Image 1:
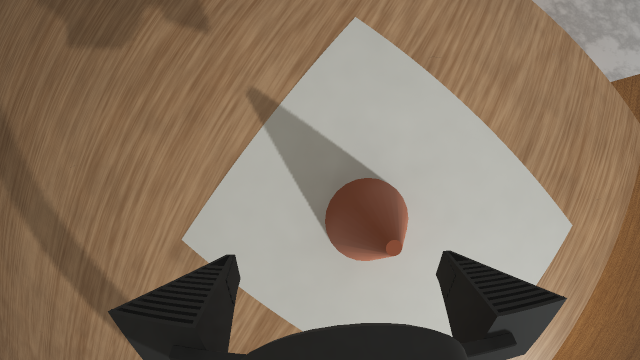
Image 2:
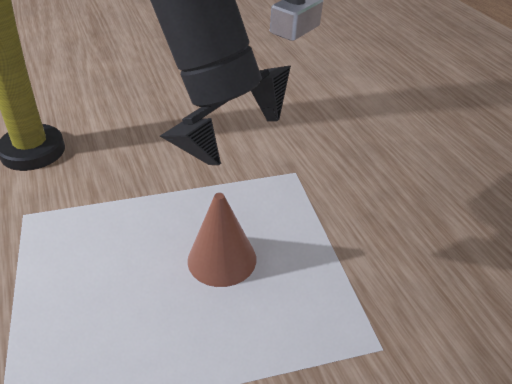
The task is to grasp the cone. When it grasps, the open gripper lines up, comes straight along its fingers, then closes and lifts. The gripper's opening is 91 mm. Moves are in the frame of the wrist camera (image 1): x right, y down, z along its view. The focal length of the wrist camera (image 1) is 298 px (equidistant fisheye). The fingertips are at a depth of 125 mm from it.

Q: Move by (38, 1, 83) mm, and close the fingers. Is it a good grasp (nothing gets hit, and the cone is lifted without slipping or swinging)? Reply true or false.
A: true

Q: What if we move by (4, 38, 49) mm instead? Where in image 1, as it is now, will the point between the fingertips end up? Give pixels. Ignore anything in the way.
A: (341, 302)

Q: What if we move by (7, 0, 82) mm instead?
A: (342, 234)

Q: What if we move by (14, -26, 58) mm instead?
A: (357, 199)

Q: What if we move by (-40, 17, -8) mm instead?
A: (247, 309)

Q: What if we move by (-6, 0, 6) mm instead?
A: (327, 264)

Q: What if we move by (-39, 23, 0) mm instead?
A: (255, 312)

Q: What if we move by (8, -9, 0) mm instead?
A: (360, 249)

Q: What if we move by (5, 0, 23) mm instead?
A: (347, 255)
